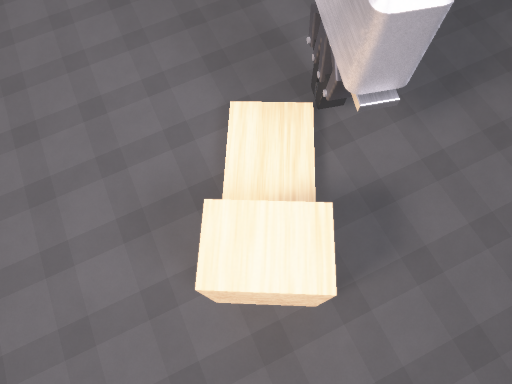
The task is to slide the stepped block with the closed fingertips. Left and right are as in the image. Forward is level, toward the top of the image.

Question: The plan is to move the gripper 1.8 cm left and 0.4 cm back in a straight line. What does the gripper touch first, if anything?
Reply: The stepped block
